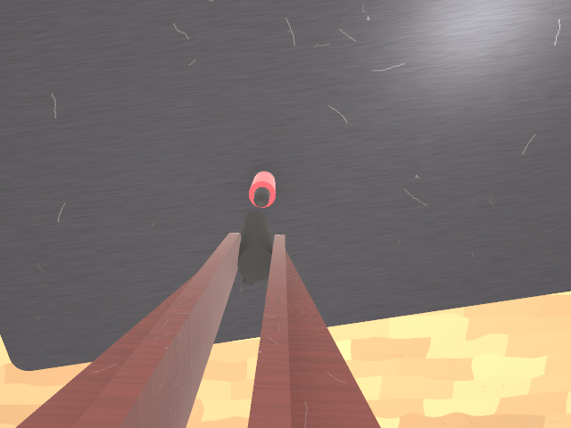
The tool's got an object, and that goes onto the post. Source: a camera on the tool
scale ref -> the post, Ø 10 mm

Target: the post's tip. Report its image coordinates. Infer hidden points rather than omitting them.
[260, 203]
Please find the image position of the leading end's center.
[255, 223]
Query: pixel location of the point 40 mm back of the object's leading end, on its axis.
[255, 255]
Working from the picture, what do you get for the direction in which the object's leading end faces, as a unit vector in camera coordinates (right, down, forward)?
[-0.09, -0.26, 0.96]
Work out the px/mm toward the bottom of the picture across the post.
1.8
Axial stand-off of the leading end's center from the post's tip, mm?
Hard to tell from nearly end-on: about 16 to 35 mm. A look from the side would help.
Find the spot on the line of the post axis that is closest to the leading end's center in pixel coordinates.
[258, 214]
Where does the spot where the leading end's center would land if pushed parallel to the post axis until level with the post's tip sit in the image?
[257, 211]
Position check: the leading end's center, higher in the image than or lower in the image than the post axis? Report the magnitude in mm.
lower, 4.3 mm
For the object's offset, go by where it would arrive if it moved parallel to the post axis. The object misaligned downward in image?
Yes
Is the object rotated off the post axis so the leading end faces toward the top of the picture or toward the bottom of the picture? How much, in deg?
up, 1°
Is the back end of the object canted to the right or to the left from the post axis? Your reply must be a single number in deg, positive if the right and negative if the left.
3
